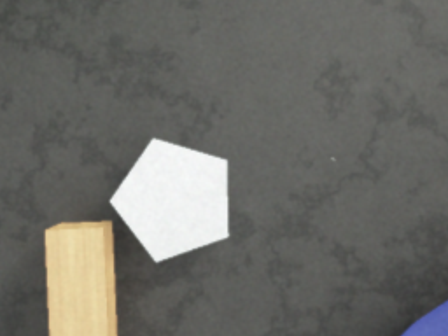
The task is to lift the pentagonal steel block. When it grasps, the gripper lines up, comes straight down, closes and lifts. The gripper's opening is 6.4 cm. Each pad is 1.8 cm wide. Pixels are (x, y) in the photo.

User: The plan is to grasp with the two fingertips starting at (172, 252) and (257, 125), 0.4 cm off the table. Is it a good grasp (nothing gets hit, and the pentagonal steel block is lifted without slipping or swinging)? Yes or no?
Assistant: No
